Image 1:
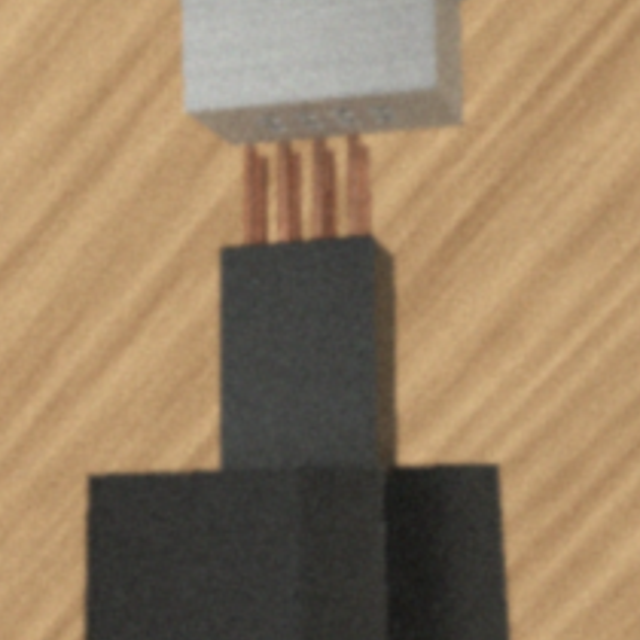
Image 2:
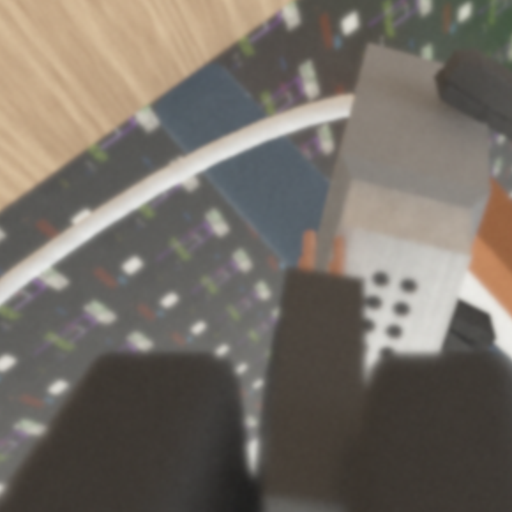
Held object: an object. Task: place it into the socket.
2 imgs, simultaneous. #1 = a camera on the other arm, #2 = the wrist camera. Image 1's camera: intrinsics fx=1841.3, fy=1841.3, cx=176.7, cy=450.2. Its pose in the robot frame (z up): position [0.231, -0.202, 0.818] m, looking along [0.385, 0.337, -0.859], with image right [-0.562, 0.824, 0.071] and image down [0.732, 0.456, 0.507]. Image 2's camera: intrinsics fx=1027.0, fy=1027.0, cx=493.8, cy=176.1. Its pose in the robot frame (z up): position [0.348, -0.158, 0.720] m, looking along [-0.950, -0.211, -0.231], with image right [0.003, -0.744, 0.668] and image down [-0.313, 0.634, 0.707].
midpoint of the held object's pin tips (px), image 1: [307, 147]
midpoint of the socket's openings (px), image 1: [327, 119]
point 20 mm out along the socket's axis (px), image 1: [335, 415]
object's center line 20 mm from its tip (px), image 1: [308, 425]
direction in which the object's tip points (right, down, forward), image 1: [0.00, -0.99, 0.14]
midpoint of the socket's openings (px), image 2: [383, 317]
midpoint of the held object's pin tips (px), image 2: [317, 274]
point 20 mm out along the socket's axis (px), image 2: [364, 478]
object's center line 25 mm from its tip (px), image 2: [304, 490]
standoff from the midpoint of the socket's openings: 0 mm
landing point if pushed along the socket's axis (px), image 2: [317, 272]
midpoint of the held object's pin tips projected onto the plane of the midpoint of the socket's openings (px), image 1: [306, 142]
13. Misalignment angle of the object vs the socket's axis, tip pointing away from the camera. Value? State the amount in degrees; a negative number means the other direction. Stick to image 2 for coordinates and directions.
-1
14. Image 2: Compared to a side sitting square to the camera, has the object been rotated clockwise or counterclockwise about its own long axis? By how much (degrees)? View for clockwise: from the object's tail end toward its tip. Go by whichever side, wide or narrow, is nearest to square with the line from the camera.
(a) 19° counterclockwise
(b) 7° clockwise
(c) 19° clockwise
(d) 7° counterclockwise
b
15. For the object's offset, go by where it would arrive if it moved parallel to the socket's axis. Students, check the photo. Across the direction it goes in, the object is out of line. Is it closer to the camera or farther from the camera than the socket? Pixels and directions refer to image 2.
Closer
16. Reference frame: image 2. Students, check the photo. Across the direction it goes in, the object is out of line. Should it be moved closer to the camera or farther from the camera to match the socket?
Farther
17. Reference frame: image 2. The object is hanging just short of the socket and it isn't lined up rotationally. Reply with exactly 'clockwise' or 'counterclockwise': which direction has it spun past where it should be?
counterclockwise
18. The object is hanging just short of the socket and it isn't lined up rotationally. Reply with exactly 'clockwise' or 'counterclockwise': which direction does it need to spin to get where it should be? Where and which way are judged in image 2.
clockwise
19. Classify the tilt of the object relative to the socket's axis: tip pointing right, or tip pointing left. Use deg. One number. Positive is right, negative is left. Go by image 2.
-5
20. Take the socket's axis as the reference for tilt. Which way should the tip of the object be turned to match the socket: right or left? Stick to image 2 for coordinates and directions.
Right
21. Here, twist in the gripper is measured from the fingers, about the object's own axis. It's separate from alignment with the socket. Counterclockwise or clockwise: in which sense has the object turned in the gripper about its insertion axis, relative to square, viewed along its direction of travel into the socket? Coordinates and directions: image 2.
Clockwise
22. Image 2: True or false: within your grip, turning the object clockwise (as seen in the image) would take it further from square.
True
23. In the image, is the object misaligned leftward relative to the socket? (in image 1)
Yes
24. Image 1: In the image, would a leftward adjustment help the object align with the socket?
No
